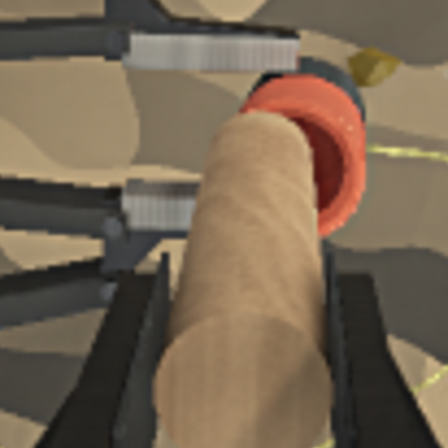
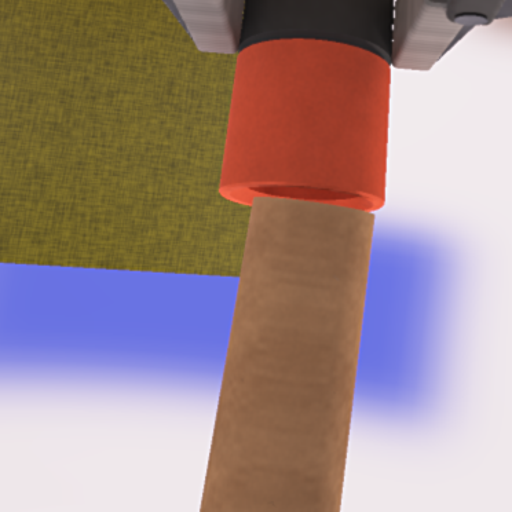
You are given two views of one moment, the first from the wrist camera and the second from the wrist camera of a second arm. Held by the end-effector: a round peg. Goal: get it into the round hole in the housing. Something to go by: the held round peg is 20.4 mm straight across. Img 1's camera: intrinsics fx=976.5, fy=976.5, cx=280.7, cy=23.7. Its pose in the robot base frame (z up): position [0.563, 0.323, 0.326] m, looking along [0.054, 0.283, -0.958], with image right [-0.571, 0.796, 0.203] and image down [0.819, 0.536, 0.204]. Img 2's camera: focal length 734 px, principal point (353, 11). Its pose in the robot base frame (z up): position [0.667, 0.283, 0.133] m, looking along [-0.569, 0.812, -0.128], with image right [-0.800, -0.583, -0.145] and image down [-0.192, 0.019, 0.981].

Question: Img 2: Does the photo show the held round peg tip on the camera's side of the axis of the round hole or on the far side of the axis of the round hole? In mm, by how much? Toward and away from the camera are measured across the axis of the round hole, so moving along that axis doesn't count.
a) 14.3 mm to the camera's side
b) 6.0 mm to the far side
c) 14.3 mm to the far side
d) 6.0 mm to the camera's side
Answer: d

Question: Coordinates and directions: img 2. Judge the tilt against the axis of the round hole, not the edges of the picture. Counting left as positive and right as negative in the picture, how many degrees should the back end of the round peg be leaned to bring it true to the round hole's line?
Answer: -3°

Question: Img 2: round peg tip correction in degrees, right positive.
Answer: -3

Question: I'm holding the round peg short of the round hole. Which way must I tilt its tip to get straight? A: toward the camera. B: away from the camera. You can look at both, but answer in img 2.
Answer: B

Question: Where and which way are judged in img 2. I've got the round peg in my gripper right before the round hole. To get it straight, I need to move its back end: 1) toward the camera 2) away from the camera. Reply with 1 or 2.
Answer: 1
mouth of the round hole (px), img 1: (290, 171)
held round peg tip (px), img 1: (258, 161)
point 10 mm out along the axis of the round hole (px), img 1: (286, 187)
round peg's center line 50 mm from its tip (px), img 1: (251, 280)
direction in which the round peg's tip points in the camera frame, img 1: [0.00, -0.20, 0.98]
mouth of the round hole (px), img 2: (302, 200)
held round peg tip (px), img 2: (314, 206)
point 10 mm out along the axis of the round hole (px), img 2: (296, 261)
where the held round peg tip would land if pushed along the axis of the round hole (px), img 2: (315, 195)
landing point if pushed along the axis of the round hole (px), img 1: (259, 159)

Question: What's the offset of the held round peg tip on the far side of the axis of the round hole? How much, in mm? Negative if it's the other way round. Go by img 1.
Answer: -0.4

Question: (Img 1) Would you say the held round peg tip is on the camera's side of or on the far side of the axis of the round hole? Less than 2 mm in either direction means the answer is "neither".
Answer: neither
